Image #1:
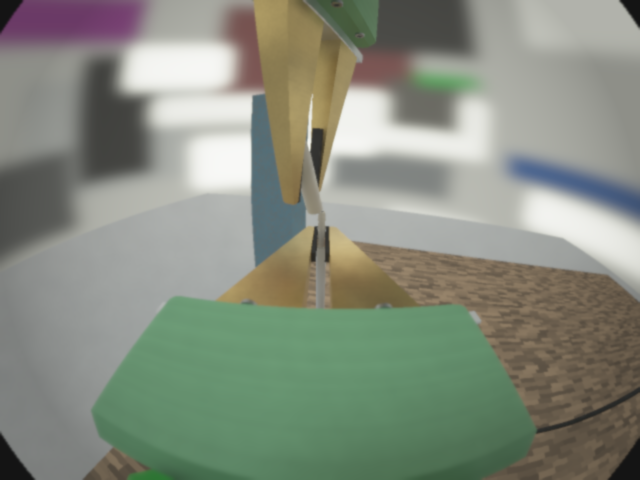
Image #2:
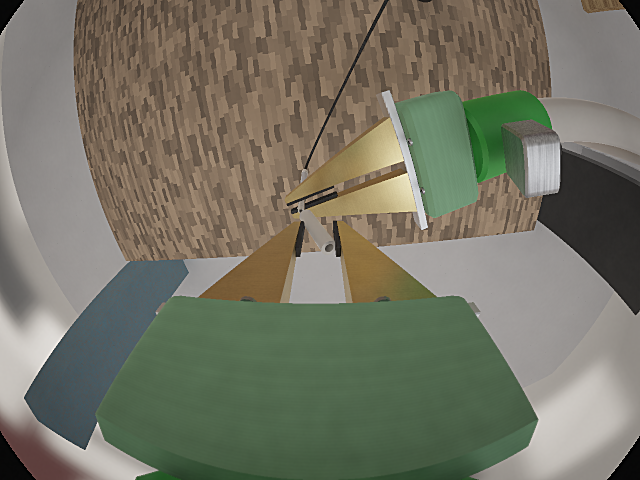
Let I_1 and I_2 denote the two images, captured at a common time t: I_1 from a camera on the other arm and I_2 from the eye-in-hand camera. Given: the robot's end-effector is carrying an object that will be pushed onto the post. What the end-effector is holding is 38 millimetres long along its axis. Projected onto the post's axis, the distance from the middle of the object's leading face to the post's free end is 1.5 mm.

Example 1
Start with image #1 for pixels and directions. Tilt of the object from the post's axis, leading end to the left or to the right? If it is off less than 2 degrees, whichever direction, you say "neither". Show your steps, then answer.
Leading end at (315, 210)
20 mm back along its center line: (306, 177)
If it were straight, that would be at (315, 173)
The difference has a component of 8.1 px to the left
At about 1.97 px/mm, that's 8.1 / 1.97 = 4.1 mm
Its rear end leans asin(4.1 / 20) = 12° that way, so its leading end points to the right
So: Right
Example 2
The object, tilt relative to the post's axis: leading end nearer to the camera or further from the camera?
Further
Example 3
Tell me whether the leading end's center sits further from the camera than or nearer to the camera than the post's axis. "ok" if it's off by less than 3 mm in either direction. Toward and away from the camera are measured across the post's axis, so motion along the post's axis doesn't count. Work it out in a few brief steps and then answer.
Image #1: leading end at (315, 210), post at (321, 211)
Image #2: leading end at (305, 215), post at (300, 210)
Let g be the gap along the axis, d the offset away from image #1's camera, and s the offset to the right in image #1
s ≈ -3.7 mm
In image #1 it looks 0.8 mm out along the axis: 0.94 g + 0.34 d + 0.01 s = 0.8
In image #2 it looks 3.5 mm across the axis (right is positive): -0.85 d - 0.52 s = 3.5
Solving: g = 1.6 mm, d = -1.9 mm
So: ok
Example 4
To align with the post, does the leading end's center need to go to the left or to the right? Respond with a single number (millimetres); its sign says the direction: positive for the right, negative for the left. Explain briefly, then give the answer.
Leading end at (315, 210), post at (321, 211)
Gap along the axis ≈ 1.5 mm
Pushed straight on, it lands at (315, 212)
Its miss has a component of 6.8 px to the left
Scale that way ≈ 1.82 px/mm
Offset = 6.8 / 1.82 = 3.7 mm
So: 3.7
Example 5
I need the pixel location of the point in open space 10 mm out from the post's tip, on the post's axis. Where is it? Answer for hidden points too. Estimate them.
(322, 194)
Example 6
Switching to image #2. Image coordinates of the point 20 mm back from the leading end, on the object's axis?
(316, 230)
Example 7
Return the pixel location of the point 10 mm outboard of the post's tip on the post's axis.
(300, 217)
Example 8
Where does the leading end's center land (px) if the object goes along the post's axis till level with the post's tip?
(305, 214)
